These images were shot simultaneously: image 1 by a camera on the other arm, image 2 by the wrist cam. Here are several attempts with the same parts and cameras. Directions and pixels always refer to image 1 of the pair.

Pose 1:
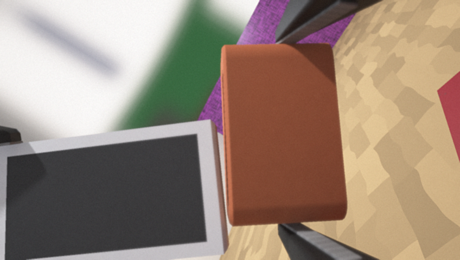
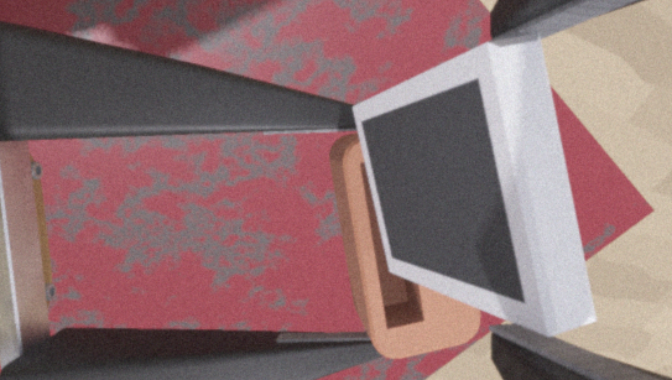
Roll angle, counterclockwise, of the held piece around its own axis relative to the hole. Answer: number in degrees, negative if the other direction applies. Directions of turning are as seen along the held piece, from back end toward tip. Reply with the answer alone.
2.8
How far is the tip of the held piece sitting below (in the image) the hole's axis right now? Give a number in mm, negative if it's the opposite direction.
12.9
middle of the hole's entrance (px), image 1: (225, 137)
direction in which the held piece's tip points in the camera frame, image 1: [0.99, -0.12, -0.06]

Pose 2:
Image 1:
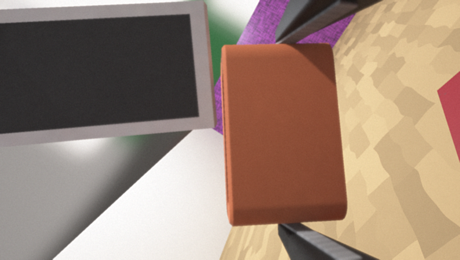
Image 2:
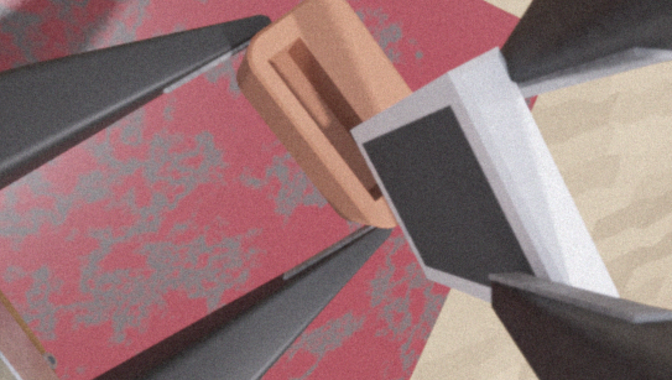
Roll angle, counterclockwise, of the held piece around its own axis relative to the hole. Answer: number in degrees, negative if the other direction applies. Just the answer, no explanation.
-10.5
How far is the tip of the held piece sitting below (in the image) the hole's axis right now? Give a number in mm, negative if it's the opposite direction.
-20.5
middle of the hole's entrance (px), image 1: (225, 137)
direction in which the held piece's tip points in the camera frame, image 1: [0.99, -0.09, 0.10]

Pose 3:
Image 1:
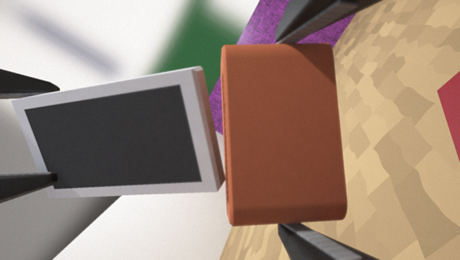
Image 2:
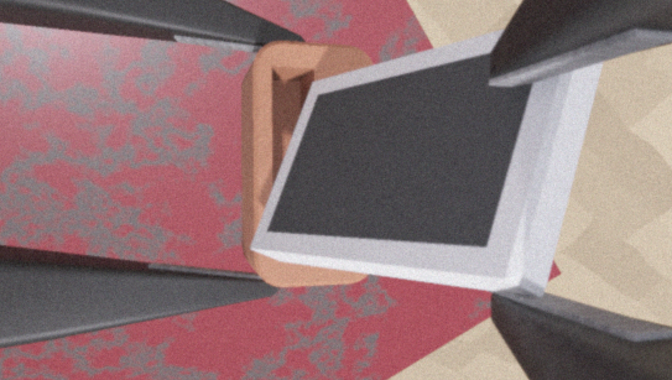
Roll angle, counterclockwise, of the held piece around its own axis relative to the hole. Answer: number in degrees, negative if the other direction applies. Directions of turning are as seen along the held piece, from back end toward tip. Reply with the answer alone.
-23.5
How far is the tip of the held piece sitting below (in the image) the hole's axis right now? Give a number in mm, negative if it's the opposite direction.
-2.3
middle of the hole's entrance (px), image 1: (225, 137)
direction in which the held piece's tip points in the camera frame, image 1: [0.95, -0.10, -0.29]

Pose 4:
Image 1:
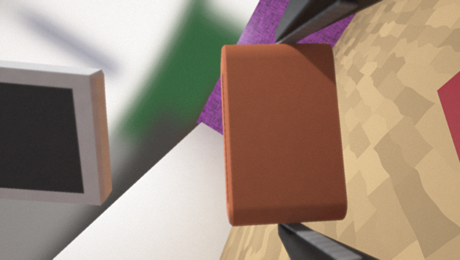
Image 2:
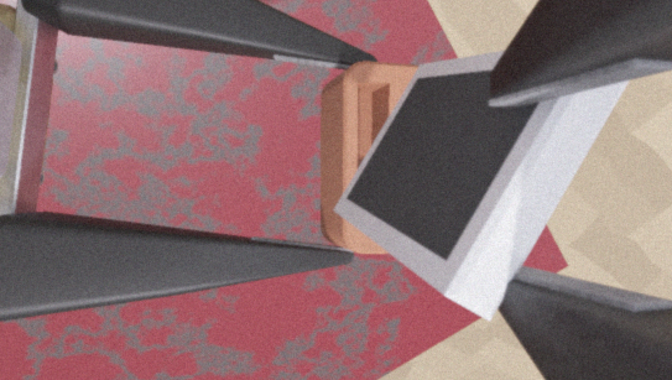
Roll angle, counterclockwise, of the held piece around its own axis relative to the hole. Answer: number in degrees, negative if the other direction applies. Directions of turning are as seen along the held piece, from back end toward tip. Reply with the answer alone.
-29.6
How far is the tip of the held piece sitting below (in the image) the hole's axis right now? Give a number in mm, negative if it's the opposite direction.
-0.4
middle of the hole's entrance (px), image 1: (225, 137)
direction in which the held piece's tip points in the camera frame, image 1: [1.00, 0.08, 0.05]

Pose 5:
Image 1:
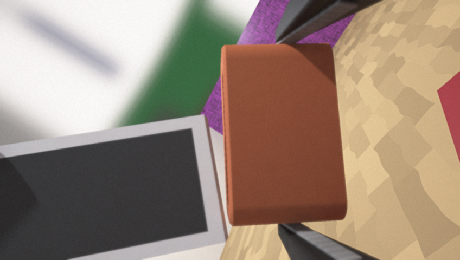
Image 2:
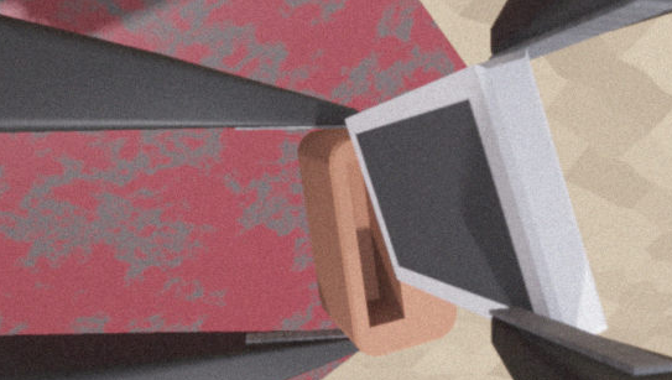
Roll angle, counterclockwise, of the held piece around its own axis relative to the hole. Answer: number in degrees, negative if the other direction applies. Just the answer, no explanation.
8.6
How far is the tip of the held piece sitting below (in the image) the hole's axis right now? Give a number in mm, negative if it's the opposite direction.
10.8
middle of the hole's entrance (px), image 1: (225, 137)
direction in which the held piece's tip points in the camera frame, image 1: [0.98, -0.16, 0.11]

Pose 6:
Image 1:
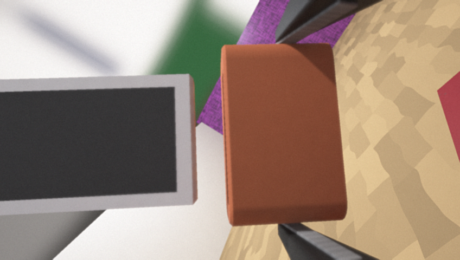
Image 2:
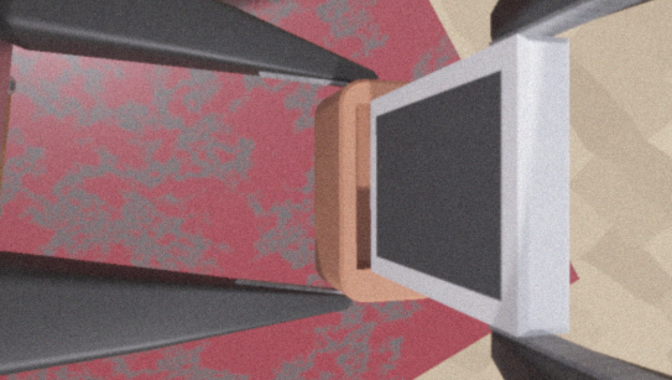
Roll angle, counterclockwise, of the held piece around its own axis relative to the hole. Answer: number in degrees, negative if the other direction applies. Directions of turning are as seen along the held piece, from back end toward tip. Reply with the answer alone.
0.0
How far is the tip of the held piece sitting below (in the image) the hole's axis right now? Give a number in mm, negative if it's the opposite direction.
0.0
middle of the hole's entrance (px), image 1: (225, 137)
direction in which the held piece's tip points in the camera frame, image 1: [1.00, -0.04, 0.06]
